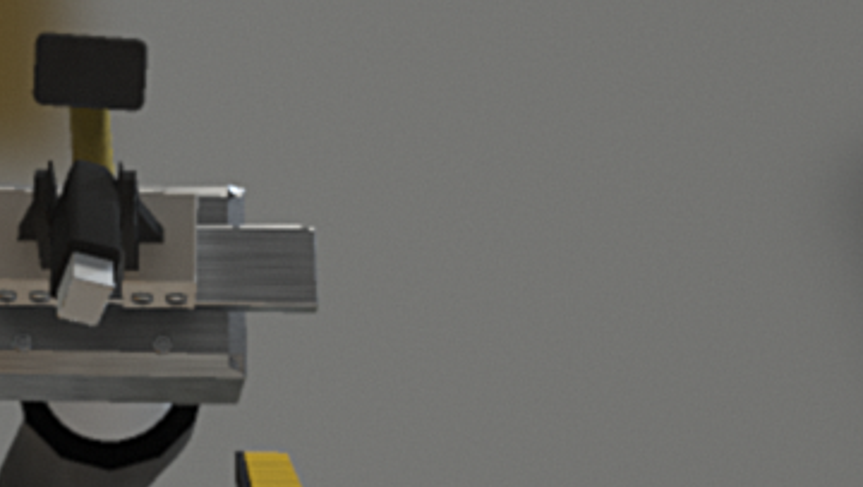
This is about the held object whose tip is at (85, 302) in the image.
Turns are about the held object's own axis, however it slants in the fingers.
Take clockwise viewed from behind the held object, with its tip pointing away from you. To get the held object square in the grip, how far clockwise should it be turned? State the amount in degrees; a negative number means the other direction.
19

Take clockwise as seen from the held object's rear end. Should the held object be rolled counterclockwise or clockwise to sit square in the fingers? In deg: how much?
19° clockwise

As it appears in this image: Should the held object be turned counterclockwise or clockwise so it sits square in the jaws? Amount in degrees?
19° counterclockwise
